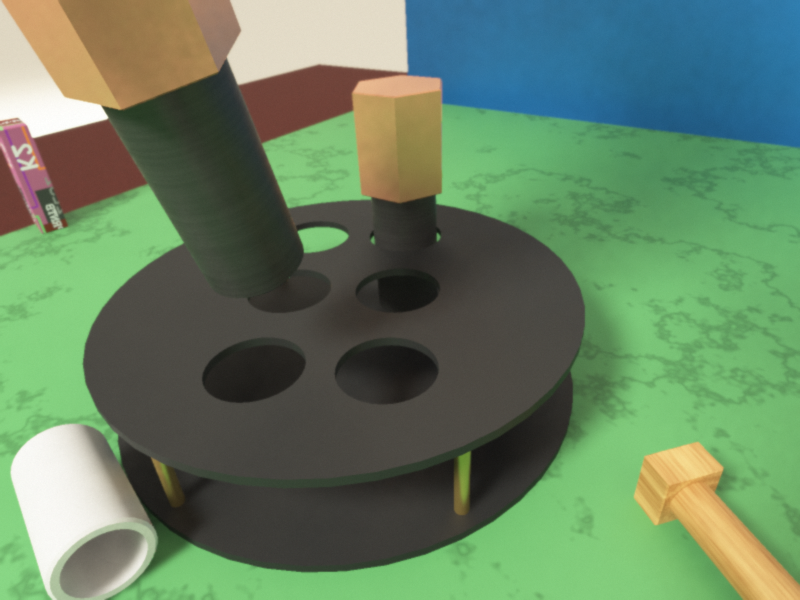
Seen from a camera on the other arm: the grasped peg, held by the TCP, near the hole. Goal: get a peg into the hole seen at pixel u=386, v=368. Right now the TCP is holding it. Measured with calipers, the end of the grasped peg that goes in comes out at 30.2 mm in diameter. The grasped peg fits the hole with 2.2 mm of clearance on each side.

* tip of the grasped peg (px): (258,266)
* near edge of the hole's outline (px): (396,403)
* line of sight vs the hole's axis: 50.9°
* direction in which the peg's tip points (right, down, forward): [0.18, 0.67, 0.72]
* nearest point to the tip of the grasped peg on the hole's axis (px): (378,269)
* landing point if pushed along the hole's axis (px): (278,362)

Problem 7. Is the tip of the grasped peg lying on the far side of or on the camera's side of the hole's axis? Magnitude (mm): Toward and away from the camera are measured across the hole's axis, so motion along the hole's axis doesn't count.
far side, 12.2 mm

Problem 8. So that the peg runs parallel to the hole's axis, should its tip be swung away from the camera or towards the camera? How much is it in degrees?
towards, 12.8°

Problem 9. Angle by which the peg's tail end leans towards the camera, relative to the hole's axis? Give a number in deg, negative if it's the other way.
+12.8
